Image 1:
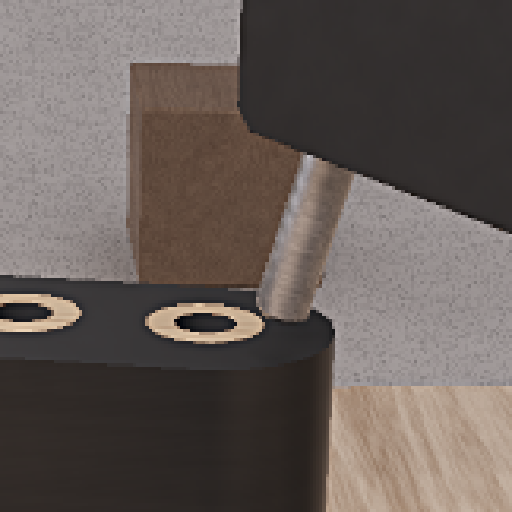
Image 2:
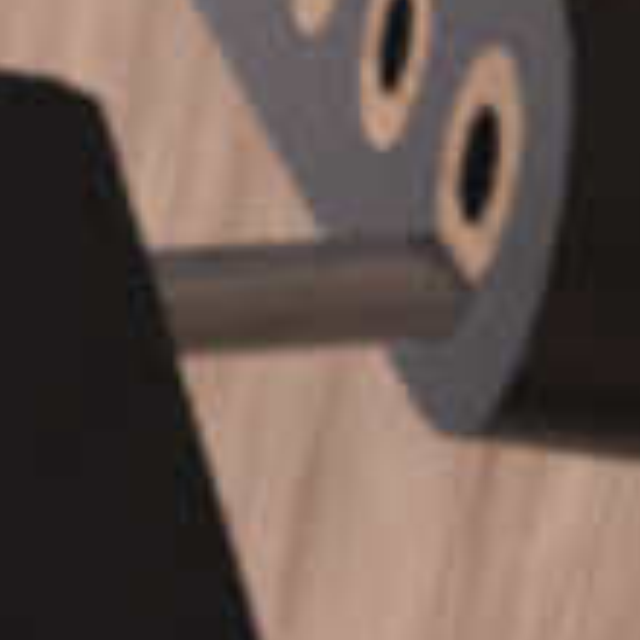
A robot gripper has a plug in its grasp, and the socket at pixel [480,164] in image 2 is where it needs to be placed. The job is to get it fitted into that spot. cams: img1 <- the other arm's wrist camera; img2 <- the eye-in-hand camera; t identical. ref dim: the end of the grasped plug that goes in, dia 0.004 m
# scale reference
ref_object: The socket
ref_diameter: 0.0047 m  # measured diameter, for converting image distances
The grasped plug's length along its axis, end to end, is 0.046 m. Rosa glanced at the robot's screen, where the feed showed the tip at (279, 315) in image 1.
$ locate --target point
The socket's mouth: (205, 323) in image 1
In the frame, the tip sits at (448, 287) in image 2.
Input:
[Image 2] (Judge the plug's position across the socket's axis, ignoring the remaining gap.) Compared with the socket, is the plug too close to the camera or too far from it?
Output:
Too close

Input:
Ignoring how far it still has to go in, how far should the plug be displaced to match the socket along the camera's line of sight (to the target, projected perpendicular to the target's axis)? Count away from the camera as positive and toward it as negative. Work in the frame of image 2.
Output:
+4.4 mm

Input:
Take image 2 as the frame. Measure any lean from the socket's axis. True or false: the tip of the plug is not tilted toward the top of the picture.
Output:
False

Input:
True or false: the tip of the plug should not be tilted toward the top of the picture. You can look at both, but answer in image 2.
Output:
True

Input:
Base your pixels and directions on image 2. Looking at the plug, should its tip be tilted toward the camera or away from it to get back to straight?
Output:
toward

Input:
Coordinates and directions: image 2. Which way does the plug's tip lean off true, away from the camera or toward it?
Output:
Away

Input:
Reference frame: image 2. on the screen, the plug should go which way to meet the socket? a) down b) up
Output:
b
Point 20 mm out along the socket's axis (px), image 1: (213, 57)
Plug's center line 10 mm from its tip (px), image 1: (319, 193)
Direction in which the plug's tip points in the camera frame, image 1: [-0.29, 0.83, 0.47]
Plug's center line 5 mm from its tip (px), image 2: (325, 294)
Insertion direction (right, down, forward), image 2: [0.98, 0.14, 0.16]
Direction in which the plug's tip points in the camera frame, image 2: [0.93, -0.03, 0.35]
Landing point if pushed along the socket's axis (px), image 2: (499, 294)
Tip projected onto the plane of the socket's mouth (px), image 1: (278, 340)

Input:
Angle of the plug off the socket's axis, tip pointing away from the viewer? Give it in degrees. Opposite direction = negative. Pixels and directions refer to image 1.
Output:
+6.4

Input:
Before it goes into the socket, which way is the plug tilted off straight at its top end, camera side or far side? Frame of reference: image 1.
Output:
Camera side
